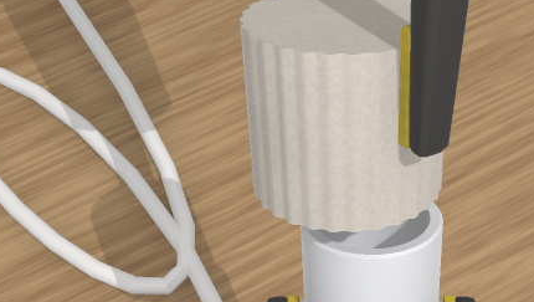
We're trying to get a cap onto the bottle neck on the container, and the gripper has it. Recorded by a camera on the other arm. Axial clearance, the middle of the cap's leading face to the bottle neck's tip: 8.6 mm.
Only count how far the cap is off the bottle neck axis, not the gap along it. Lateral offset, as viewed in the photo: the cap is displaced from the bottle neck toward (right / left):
Left

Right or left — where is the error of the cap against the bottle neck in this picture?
Left

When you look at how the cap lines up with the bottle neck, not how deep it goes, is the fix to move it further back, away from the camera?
Yes

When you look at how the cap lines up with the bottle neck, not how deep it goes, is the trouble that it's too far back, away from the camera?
No

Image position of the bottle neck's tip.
(371, 216)

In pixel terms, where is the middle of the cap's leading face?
(347, 181)

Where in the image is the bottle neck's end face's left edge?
(303, 216)

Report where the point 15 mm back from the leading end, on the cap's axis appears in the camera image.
(346, 97)

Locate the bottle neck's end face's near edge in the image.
(372, 254)

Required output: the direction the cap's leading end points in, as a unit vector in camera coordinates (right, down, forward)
[0.00, 0.84, 0.54]

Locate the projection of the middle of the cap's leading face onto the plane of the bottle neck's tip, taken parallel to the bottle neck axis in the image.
(348, 226)
